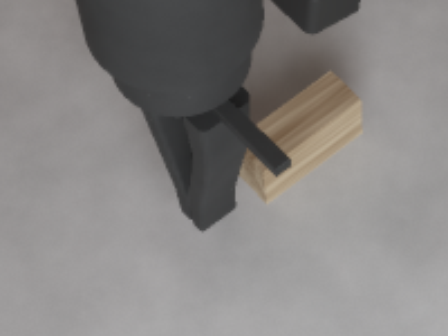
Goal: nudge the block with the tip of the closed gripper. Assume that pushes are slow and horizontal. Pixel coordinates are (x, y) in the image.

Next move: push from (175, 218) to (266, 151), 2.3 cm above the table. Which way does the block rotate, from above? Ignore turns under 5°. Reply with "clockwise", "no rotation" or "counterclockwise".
no rotation
